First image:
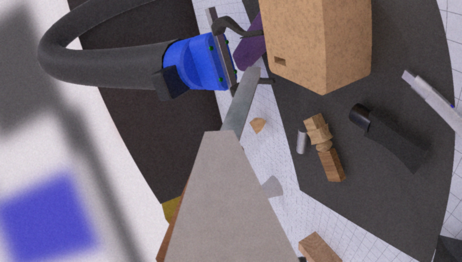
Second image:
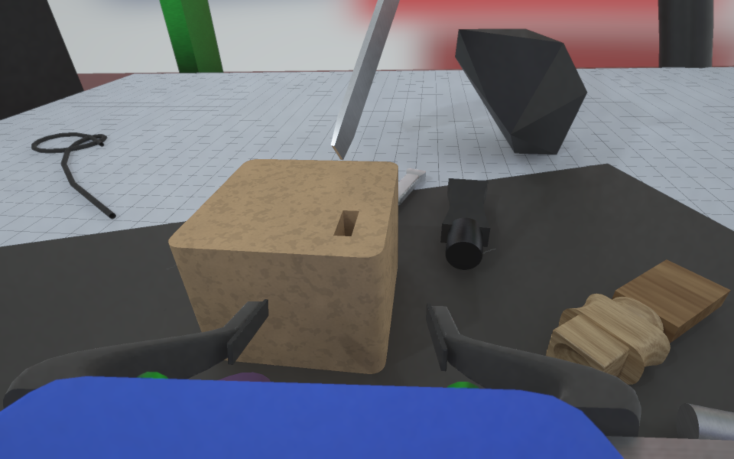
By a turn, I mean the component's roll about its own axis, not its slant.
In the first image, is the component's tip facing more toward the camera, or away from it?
Away

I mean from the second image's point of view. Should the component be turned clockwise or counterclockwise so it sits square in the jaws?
Counterclockwise
